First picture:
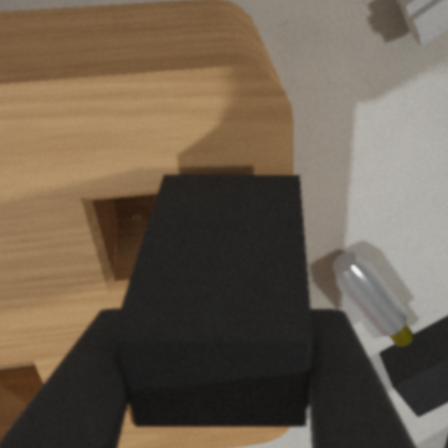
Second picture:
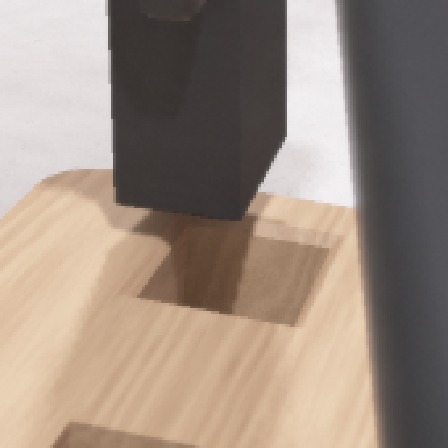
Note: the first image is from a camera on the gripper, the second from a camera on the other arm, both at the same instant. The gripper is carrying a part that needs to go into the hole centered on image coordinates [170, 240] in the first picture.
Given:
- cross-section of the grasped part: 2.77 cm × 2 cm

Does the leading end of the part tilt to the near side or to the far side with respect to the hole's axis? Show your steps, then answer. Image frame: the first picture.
If it were straight, the part would be seen about 33° from end-on
It's seen about 30° from end-on
Its tail end leans 33 - 30 = 3° to the near side, so its leading end points to the far side
Answer: far side

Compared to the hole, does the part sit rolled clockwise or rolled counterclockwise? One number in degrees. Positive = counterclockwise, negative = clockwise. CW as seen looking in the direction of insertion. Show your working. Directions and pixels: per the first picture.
Across its leading end, its midline runs from [173, 215] to [294, 216]
Matched to the hole, that would run from [173, 217] to [294, 214]
So it's rolled about 2° clockwise
Answer: -2

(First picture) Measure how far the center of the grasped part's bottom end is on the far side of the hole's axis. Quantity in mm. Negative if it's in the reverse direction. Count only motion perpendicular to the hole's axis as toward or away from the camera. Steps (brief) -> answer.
The first picture: leading end at [234, 215], hole at [170, 240]
The second picture: leading end at [204, 172], hole at [237, 263]
Let g be the gap along the axis, d the offset away from the first picture's camera, and s the offset to the right in the first picture
s ≈ 14.8 mm
In the first picture it looks -5.0 mm out along the axis: 0.56 g + 0.82 d - 0.08 s = -5.0
In the second picture it looks 13.3 mm out along the axis: 0.92 g - 0.09 d + 0.39 s = 13.3
Solving: g = 7.2 mm, d = -9.6 mm
Answer: -9.6

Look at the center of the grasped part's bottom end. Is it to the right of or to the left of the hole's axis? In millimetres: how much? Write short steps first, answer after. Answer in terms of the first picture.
Leading end at [234, 215], hole at [170, 240]
Gap along the axis ≈ 7.3 mm
Pushed straight in, it lands at [230, 198]
Its miss has a component of 64.9 px right
Scale that way ≈ 4.4 px/mm
Offset = 64.9 / 4.4 = 14.8 mm
Answer: right, 14.8 mm

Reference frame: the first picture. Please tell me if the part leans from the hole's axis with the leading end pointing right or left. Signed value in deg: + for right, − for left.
9

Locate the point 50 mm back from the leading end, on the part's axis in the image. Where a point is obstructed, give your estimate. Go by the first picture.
[217, 384]

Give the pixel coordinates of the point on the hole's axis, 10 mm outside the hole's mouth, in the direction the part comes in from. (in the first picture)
[171, 266]

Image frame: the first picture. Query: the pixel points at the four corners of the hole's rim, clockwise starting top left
[91, 204], [232, 190], [239, 271], [114, 285]

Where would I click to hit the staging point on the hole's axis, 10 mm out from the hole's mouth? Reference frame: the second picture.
[242, 199]

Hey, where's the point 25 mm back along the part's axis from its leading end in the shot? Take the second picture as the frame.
[201, 26]

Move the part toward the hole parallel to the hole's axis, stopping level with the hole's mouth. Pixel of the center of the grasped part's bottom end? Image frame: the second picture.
[201, 216]

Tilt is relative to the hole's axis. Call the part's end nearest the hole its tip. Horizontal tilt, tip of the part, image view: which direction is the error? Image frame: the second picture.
Right

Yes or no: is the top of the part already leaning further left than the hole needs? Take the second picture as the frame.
yes
